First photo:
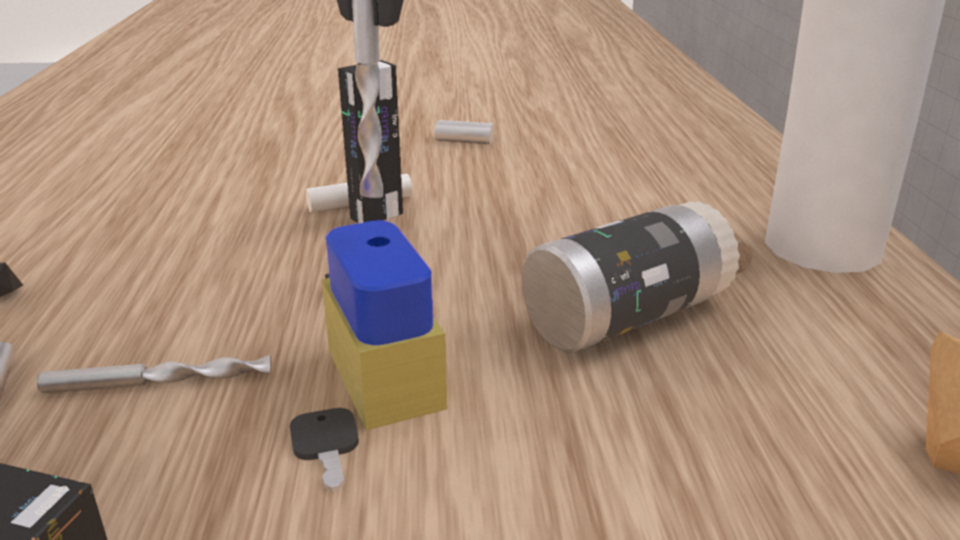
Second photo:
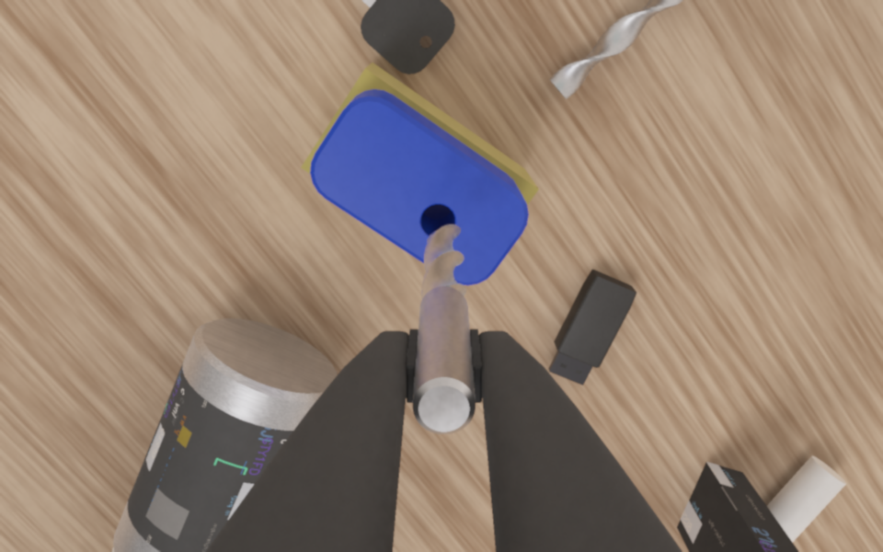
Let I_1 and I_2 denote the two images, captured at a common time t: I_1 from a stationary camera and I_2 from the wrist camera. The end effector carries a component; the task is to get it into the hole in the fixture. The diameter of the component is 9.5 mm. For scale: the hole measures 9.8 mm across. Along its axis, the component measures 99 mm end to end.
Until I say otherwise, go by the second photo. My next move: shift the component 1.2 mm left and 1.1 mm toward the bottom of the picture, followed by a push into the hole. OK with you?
Yes. It's already straight, so go ahead.

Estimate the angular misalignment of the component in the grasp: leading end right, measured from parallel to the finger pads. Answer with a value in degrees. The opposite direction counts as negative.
0.0
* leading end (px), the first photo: (371, 195)
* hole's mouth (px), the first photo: (378, 241)
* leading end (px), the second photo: (443, 235)
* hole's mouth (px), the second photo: (438, 221)
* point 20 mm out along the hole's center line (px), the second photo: (439, 238)
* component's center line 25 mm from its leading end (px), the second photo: (443, 264)
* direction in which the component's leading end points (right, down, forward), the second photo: [0.00, -0.31, 0.95]
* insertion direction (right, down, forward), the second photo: [-0.02, -0.28, 0.96]
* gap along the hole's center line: 21.2 mm
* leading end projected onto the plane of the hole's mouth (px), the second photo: (442, 217)
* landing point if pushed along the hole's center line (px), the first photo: (374, 241)
